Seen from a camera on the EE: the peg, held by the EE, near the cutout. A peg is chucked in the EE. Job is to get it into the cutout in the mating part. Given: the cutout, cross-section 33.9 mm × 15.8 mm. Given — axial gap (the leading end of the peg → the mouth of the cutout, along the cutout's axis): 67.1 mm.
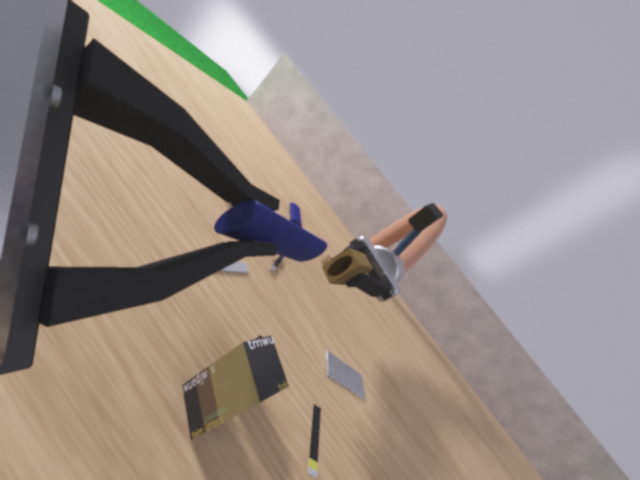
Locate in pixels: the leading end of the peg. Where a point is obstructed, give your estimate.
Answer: (310, 251)
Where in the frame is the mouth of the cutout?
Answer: (339, 266)
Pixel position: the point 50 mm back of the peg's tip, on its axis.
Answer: (268, 232)
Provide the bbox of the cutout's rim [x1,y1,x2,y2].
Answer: [327, 255, 352, 276]
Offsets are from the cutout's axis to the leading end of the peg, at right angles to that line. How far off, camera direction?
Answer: 6.5 mm too close to the camera.
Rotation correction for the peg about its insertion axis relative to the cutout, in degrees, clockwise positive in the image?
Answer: -15
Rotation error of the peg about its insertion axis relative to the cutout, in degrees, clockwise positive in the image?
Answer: +15
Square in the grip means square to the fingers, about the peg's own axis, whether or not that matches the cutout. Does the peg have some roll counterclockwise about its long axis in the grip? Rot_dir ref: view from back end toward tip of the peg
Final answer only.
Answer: yes
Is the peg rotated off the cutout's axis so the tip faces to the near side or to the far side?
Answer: far side
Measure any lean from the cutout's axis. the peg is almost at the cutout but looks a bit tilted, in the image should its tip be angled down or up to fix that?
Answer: its tip should be angled up.
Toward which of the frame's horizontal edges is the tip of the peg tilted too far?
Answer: Toward the bottom edge
